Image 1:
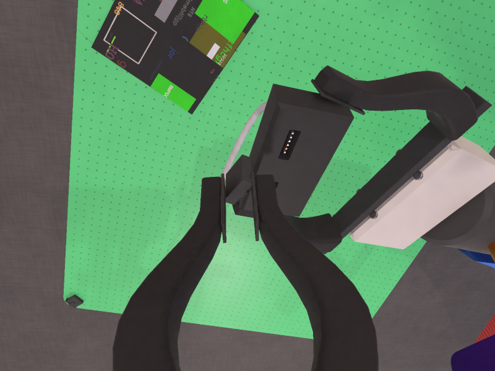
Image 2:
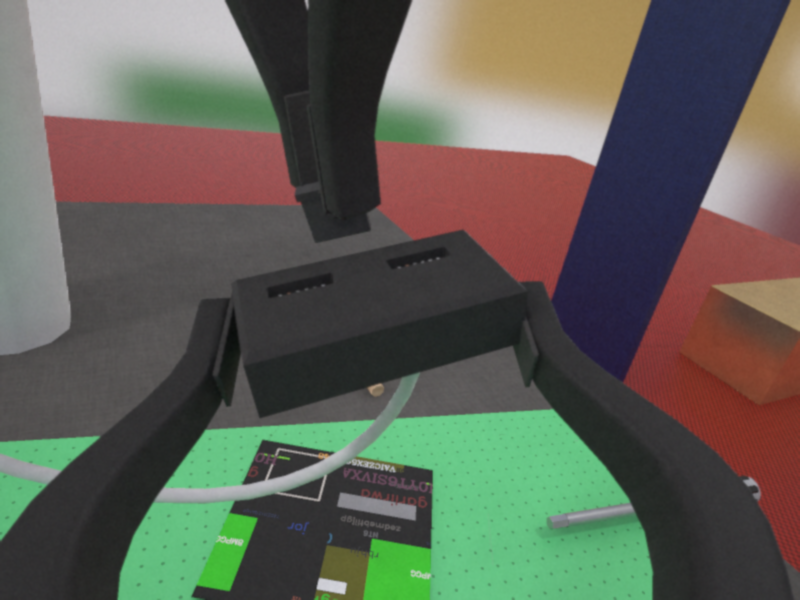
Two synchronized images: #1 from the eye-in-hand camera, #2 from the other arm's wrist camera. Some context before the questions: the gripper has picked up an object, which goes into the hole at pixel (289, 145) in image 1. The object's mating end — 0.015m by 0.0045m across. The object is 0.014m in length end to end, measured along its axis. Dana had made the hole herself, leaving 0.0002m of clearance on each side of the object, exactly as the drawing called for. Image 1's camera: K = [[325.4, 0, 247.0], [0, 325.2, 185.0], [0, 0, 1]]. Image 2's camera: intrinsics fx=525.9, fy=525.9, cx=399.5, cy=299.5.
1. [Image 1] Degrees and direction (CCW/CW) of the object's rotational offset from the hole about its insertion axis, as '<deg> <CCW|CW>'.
15 CW
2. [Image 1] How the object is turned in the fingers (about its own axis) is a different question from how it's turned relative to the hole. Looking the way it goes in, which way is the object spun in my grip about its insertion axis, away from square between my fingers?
Clockwise
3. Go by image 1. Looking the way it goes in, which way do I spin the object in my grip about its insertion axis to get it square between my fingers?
Counterclockwise
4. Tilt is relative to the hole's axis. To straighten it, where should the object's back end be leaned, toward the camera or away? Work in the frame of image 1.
It should be leaned toward the camera.
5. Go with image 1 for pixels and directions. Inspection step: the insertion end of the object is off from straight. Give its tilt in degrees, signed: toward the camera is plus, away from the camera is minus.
8°
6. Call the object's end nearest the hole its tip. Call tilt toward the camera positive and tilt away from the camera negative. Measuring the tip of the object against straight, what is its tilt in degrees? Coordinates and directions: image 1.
+8°
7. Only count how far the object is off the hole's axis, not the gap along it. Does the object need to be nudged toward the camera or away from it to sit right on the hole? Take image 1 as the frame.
Toward it
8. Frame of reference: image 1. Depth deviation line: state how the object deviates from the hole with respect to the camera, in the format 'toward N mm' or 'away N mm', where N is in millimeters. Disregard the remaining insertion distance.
away 6 mm
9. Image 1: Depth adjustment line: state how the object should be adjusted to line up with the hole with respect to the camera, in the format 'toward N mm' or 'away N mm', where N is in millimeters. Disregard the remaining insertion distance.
toward 6 mm
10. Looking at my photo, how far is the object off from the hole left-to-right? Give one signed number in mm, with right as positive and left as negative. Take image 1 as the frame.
-22 mm
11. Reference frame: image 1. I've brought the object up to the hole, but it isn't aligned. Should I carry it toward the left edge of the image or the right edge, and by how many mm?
The right edge, 22 mm
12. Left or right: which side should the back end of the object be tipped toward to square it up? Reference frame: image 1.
Right
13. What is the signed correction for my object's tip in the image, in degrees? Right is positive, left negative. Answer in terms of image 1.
-4°
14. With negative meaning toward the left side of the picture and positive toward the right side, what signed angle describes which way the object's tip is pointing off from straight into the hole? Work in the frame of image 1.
+4°
